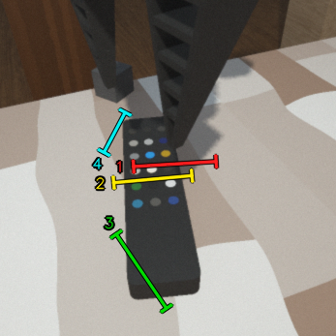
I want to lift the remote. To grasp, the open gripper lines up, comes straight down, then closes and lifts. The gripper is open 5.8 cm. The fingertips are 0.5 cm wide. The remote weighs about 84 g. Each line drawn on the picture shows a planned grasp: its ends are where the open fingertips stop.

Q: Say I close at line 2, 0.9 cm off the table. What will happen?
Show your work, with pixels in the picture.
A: Open fingertips: (113, 182) and (191, 175)
Way in: clear.
The fingers overlap it by 0.7 cm from their tips.
Width at the pads: 4.0 cm
Once gripped, the pads press on it head-on.
Weight: about 84 g
Center of mass: (153, 189), 0.9 cm horizontally from the middle of where it's gripped
The pads can hold that.
Answer: It's held firmly, and lifts cleanly.
